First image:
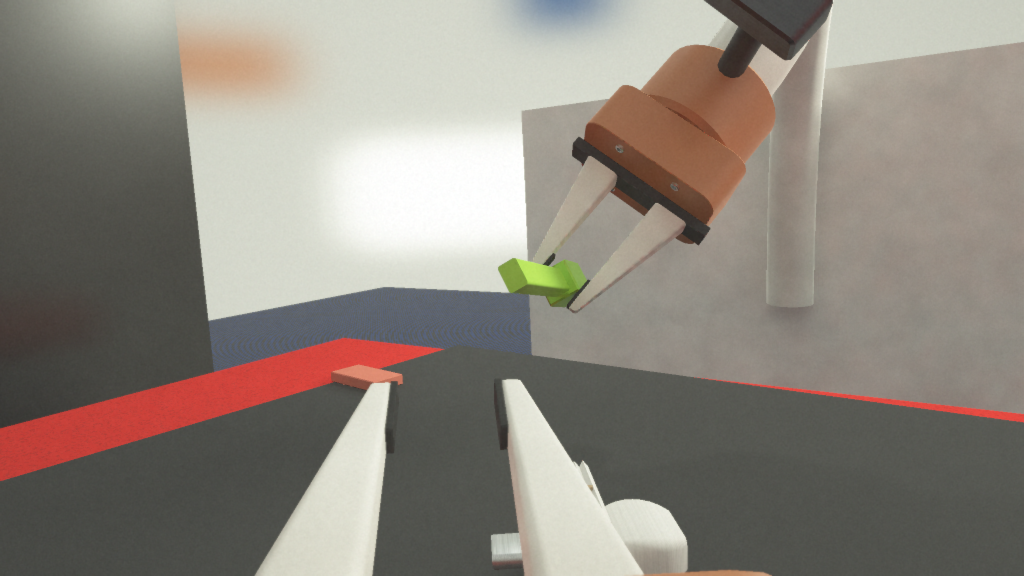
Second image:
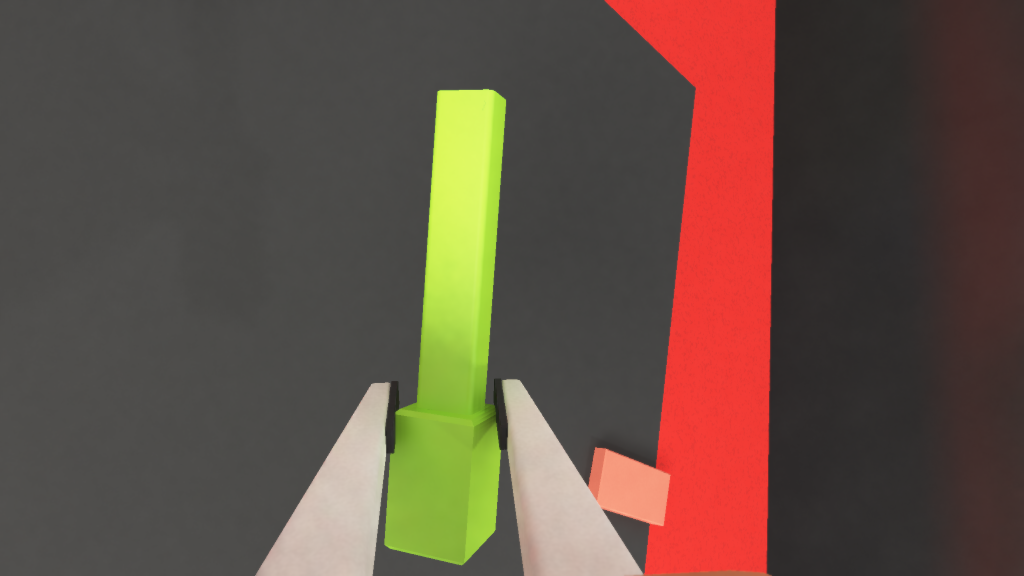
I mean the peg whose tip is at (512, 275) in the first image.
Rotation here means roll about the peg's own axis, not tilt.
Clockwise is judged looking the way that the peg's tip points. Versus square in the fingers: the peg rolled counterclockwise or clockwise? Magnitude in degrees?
24° counterclockwise

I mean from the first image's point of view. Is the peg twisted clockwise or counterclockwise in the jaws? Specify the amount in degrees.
24° clockwise

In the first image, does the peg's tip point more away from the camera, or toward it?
toward
